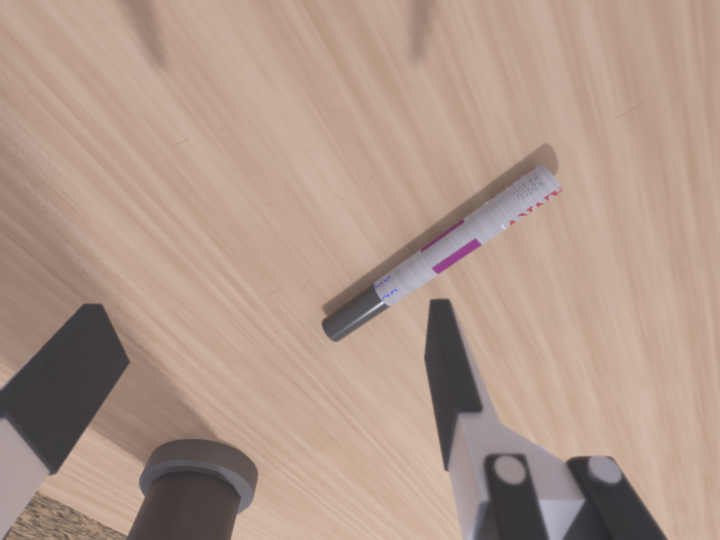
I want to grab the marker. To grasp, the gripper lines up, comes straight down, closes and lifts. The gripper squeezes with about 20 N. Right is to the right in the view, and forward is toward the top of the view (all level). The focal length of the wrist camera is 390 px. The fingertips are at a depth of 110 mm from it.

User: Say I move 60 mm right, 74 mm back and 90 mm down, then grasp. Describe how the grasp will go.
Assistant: A finger hits the marker on the way in.

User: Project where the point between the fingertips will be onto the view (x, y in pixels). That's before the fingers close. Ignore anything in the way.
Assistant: (421, 321)
